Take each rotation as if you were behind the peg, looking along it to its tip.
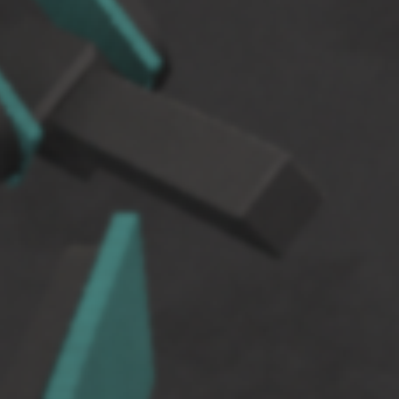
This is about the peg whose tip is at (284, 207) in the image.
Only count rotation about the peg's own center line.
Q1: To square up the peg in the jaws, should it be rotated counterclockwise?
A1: Yes
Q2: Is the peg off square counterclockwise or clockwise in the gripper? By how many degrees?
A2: Clockwise, 23°
